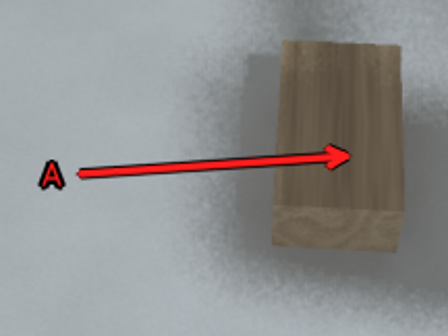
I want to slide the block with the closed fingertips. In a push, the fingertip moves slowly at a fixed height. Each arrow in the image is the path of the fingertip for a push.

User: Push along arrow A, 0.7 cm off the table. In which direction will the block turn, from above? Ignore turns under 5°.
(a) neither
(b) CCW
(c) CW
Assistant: b
